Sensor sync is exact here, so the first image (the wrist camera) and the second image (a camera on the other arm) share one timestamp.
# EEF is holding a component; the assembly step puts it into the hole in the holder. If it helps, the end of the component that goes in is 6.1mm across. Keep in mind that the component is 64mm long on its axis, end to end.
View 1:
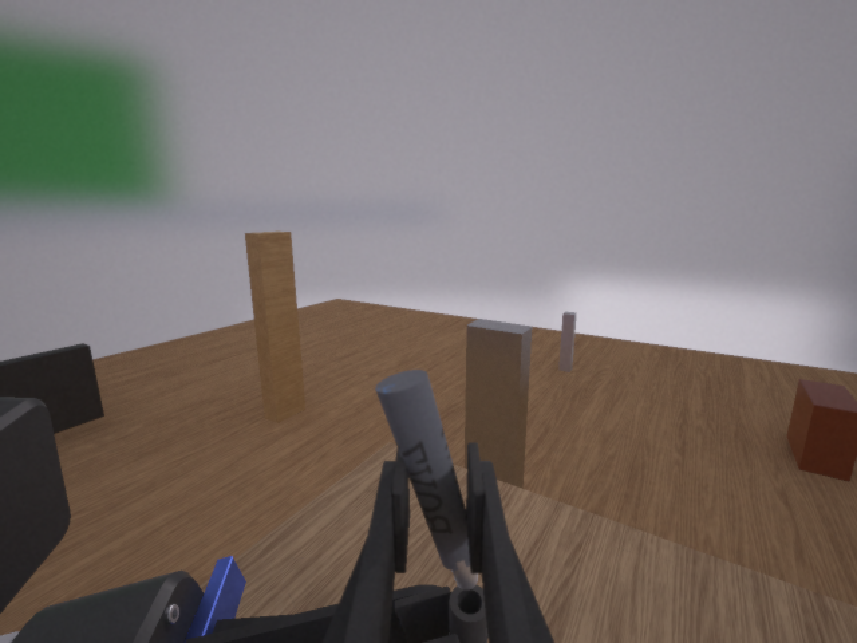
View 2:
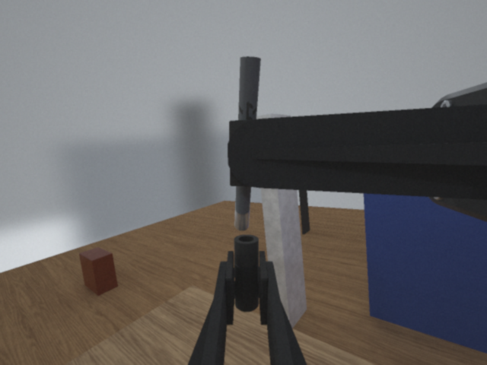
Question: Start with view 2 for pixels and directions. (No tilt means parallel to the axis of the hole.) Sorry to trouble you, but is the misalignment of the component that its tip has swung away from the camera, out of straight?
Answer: Yes
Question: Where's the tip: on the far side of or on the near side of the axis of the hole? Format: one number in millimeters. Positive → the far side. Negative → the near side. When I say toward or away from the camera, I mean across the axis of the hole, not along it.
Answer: -0.2
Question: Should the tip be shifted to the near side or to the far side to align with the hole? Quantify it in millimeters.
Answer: far side, 0.2 mm
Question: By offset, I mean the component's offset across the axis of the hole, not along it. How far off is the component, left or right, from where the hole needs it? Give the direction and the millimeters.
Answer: 2.0 mm left
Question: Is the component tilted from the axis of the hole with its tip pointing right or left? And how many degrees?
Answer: left, 3.2 degrees
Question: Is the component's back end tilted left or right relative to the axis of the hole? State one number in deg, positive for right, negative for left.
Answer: +3.2
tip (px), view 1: (467, 580)
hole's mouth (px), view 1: (469, 601)
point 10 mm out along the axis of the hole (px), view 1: (470, 573)
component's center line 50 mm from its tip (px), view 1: (419, 434)
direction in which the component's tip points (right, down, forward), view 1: [0.25, 0.88, 0.40]
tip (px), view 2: (241, 227)
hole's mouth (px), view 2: (246, 238)
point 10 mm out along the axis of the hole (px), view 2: (246, 215)
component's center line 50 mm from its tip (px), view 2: (248, 103)
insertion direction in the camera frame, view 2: [0.01, 0.99, 0.12]
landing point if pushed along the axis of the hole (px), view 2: (241, 239)
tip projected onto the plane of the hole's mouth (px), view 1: (467, 594)
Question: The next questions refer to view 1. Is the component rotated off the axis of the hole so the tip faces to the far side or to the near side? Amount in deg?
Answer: far side, 6.7 degrees
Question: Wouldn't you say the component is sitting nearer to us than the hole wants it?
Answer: No
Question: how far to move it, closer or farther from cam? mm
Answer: closer, 1.9 mm
